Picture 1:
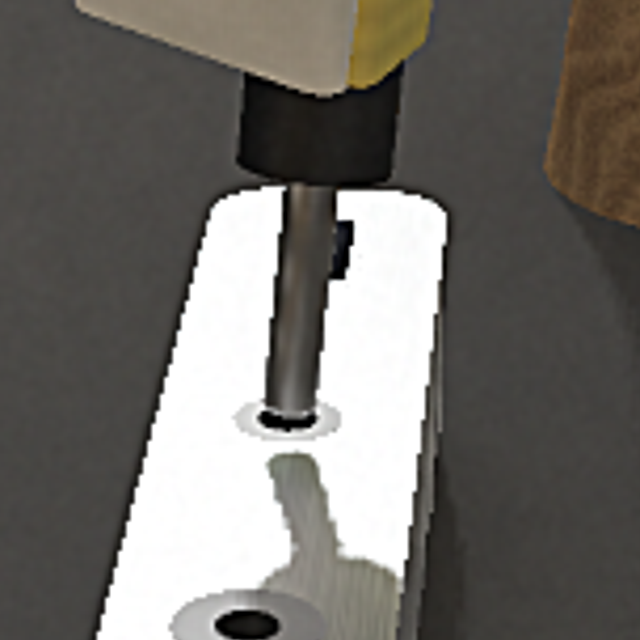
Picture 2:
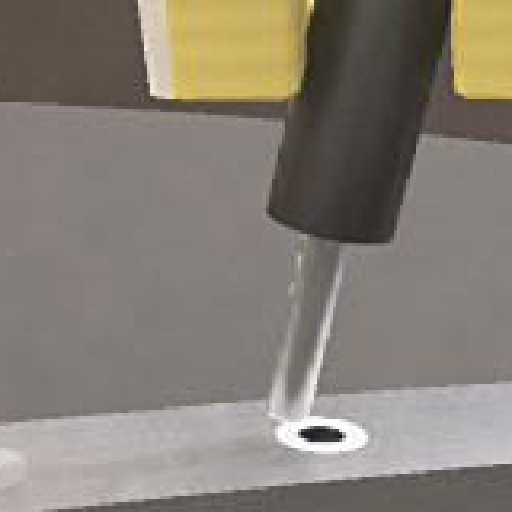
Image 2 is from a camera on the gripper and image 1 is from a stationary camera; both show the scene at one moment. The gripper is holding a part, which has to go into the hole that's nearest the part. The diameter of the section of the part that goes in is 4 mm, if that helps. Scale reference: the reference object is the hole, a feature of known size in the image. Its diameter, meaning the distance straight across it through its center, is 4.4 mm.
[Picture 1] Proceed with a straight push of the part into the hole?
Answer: No. Swing the part's back end 5° to the left and 8° toward the viewer, pivoting on its tip. Shift the part 3.7 mm away from the viewer. Then guide it straight in.

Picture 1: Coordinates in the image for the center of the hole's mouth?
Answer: (287, 418)

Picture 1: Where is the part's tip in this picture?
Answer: (288, 411)

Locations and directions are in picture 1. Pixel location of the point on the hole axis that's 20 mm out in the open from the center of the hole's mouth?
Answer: (291, 161)

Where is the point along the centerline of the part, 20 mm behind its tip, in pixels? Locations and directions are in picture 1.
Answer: (316, 139)

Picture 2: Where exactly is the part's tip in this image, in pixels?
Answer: (285, 415)

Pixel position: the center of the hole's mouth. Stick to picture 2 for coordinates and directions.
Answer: (321, 435)

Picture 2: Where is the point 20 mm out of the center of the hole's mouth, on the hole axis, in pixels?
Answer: (335, 218)

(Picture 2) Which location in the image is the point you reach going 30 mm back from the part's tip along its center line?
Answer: (362, 86)

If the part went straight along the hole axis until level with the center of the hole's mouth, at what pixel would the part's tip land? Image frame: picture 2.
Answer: (284, 439)

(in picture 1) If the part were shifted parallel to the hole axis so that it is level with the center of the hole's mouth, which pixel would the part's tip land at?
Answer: (288, 440)
